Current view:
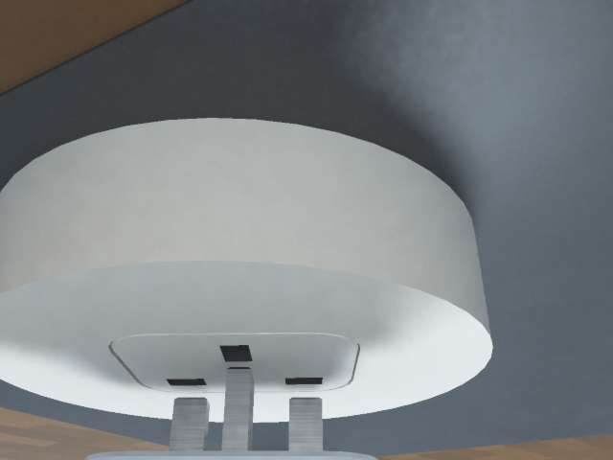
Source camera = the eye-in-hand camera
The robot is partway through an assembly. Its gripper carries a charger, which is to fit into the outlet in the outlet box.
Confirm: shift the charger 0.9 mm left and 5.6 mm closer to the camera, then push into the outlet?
Yes. It's already straight, so go ahead.
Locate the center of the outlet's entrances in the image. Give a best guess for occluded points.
(240, 367)
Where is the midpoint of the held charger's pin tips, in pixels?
(245, 385)
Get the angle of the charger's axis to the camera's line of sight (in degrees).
74°
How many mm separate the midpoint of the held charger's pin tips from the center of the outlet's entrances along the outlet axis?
1.8 mm
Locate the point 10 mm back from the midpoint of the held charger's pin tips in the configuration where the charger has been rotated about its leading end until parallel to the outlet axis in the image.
(242, 443)
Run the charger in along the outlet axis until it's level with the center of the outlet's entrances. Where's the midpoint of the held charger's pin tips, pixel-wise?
(245, 376)
